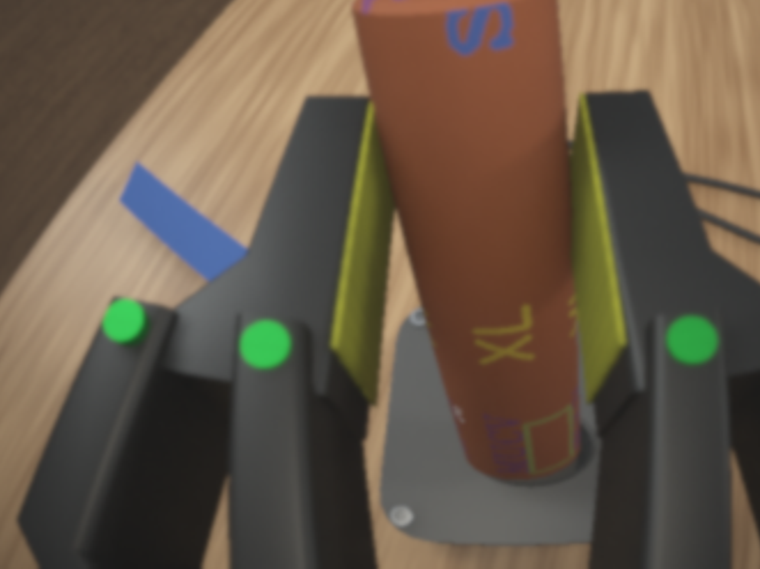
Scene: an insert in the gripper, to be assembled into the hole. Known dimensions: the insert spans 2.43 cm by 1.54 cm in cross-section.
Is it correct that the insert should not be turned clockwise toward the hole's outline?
No

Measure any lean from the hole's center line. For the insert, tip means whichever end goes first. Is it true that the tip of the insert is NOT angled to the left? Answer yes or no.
yes

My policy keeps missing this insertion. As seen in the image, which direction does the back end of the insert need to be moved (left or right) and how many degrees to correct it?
Right, 6 degrees

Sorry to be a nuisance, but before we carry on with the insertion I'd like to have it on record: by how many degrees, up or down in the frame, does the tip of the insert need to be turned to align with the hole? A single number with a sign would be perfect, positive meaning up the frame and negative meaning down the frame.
+19°

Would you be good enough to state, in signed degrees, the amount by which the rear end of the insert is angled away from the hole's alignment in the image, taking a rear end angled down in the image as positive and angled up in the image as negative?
-19°

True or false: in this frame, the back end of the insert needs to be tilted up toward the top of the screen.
False

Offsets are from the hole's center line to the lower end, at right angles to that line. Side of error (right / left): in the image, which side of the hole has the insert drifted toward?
Left

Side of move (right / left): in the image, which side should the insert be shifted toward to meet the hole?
Right

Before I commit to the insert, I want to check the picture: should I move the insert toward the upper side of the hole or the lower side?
Move it toward the upper side in the picture.

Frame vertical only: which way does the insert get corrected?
Toward the top
